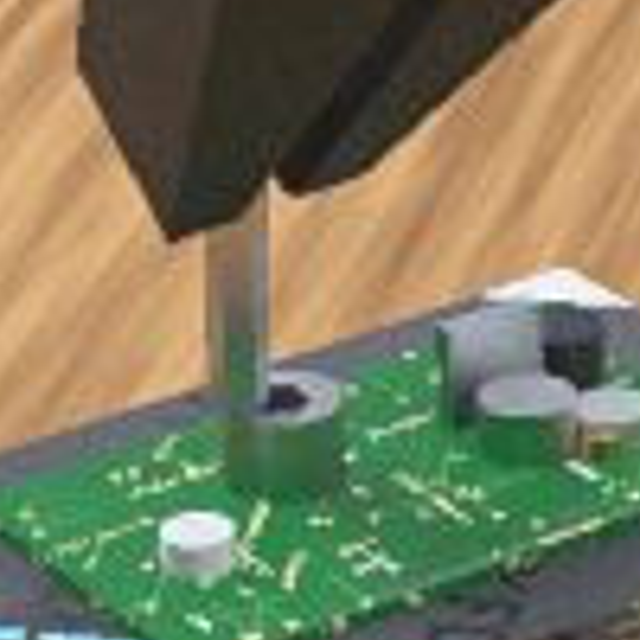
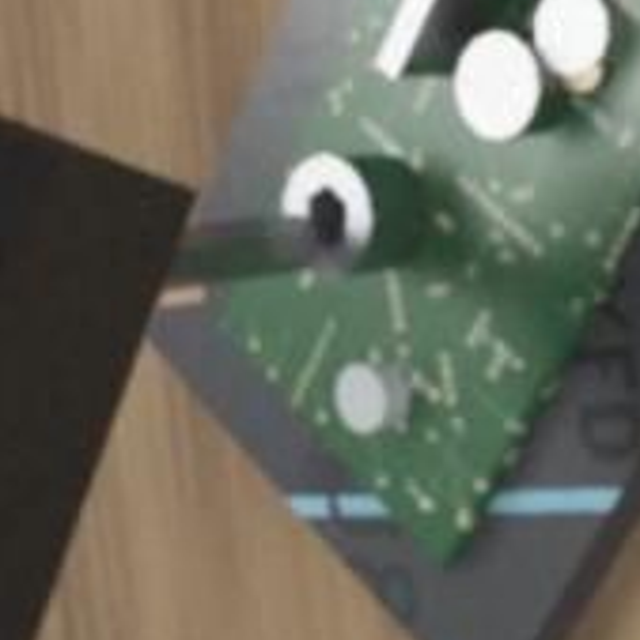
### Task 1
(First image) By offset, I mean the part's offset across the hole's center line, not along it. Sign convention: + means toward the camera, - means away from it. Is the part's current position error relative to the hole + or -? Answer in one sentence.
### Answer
The error is +.

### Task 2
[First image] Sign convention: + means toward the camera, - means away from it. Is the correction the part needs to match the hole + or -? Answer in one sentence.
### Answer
The correction is -.

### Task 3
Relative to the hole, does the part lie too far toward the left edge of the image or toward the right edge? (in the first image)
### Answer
It lies too far toward the left edge.

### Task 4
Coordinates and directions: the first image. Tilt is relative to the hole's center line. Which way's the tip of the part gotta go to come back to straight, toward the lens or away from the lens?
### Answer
Toward

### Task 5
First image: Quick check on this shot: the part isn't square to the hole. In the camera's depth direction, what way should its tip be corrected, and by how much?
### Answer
Toward the camera, 3°
